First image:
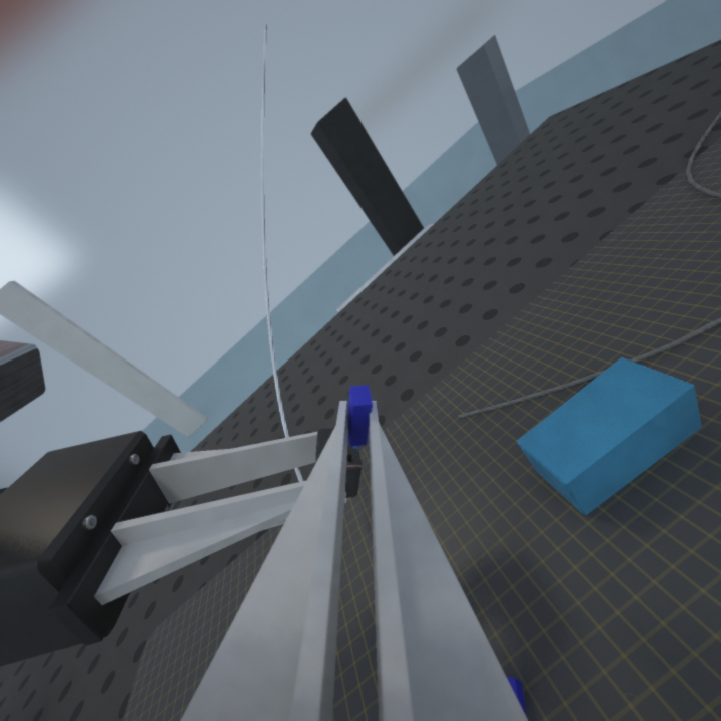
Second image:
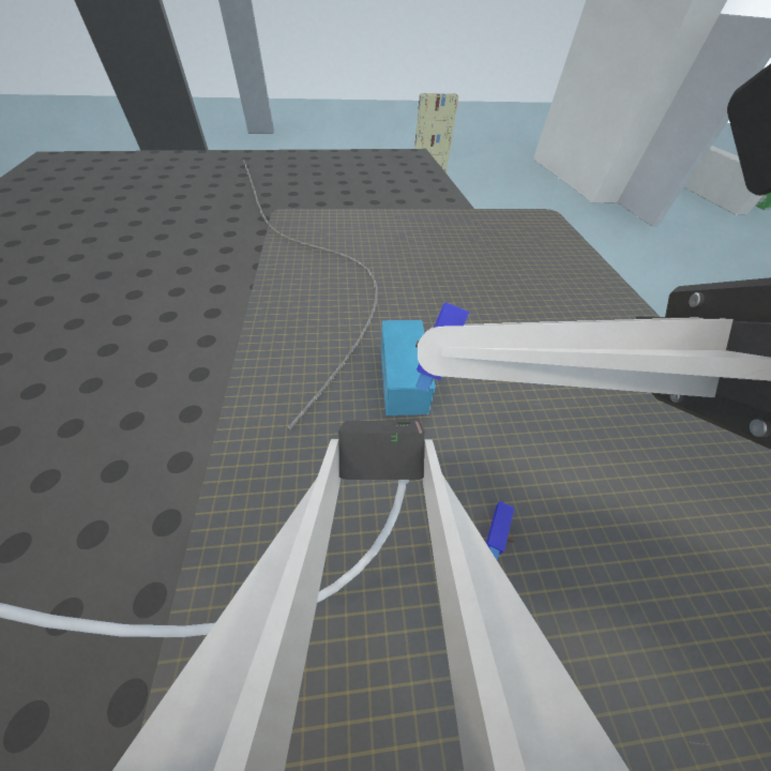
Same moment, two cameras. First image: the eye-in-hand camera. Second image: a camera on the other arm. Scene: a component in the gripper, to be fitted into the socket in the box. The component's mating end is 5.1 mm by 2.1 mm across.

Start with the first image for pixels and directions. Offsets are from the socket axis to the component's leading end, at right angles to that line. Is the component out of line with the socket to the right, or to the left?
right

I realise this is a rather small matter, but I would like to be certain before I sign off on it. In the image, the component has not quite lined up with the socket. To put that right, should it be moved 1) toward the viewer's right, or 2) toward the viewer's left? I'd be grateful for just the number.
2

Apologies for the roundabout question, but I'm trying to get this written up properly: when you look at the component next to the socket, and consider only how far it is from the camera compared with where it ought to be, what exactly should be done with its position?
Move it farther from the camera

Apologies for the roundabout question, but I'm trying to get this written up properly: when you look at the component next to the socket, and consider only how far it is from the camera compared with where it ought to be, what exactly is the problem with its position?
It's too close to the camera

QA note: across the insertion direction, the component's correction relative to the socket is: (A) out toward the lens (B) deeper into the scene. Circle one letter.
B

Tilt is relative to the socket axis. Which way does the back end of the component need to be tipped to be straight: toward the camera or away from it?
The back end needs to be tipped away from the camera.

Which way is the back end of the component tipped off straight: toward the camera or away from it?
The back end is tipped toward the camera.
